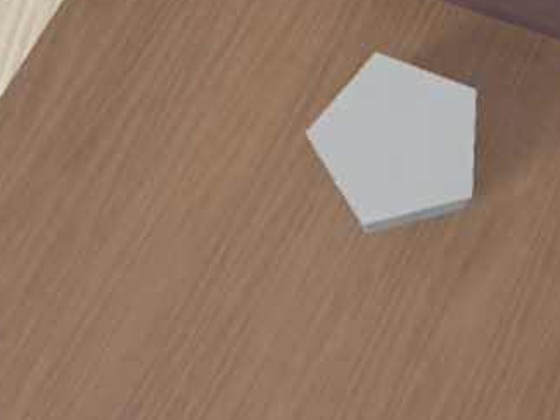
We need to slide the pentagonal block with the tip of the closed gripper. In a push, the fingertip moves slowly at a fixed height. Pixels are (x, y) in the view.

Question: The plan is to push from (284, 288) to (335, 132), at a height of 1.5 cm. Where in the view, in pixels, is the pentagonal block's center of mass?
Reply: (398, 147)

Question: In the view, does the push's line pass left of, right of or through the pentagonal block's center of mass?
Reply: Left of it

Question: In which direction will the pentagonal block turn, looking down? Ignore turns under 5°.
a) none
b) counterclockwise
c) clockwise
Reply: c
